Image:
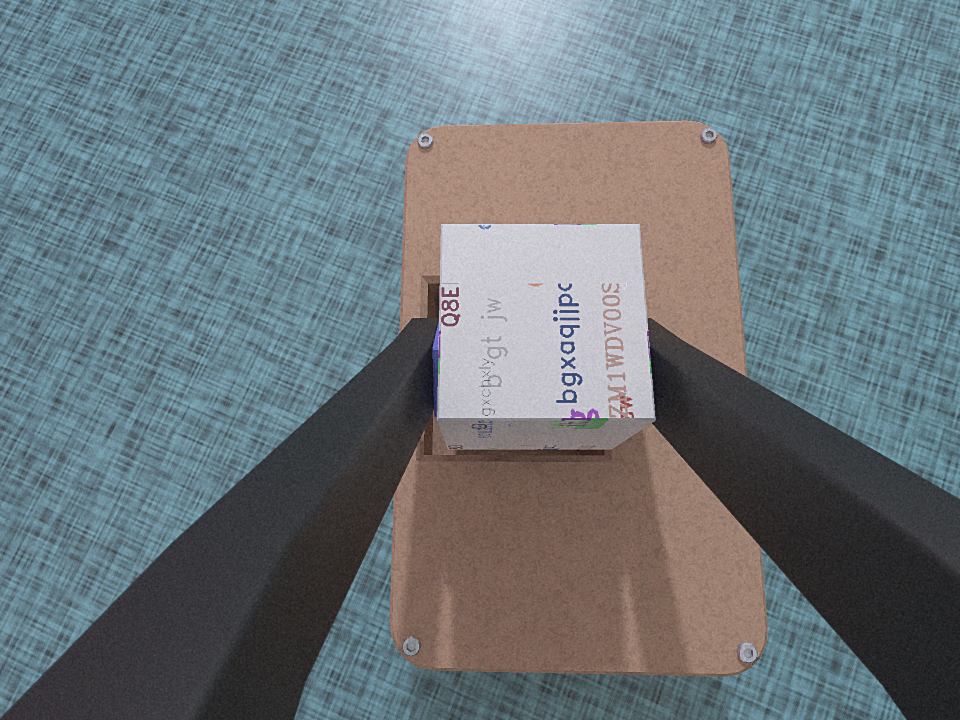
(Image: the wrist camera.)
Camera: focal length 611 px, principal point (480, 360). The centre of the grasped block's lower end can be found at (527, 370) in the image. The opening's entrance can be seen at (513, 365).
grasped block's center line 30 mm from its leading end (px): (539, 329)
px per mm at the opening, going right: 4.0
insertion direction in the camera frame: [0.05, 0.20, 0.98]
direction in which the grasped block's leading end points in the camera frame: [0.00, 0.28, 0.96]
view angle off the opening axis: 11 deg

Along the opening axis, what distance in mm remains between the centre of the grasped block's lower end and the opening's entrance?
Hard to tell when looking along the axis: probably 0 to 8 mm. A side view would help.
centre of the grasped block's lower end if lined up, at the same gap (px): (513, 361)
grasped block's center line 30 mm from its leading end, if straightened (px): (532, 342)
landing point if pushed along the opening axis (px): (527, 374)

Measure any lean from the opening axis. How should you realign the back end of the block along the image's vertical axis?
Tilt it down

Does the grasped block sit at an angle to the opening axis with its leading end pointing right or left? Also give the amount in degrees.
left, 3 deg

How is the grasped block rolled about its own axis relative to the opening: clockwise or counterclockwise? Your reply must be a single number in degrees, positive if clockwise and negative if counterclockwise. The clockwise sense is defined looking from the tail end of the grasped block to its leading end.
-1

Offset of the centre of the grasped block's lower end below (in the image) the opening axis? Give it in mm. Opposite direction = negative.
2.4

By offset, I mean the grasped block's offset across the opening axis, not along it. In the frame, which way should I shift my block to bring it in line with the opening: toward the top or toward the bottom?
top
